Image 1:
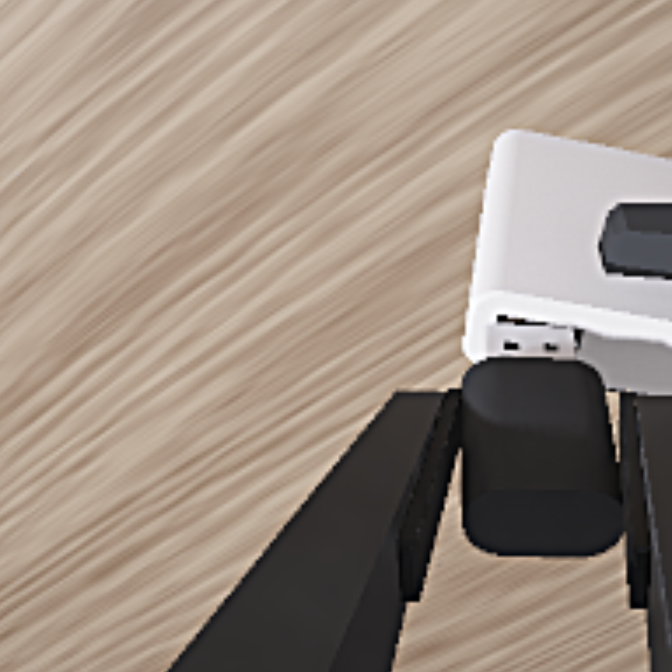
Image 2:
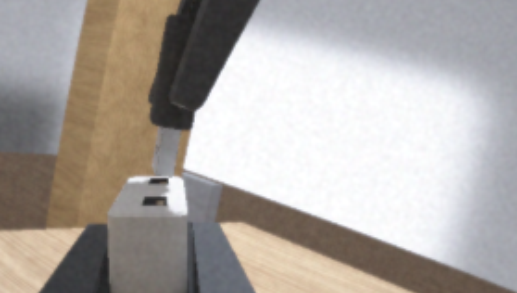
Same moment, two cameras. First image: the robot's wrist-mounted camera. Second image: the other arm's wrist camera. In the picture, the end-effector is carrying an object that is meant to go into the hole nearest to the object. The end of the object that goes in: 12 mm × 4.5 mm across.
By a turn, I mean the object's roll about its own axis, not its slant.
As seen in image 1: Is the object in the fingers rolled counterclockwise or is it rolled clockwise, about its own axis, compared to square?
Clockwise

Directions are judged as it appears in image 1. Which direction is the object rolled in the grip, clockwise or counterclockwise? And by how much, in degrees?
5° clockwise
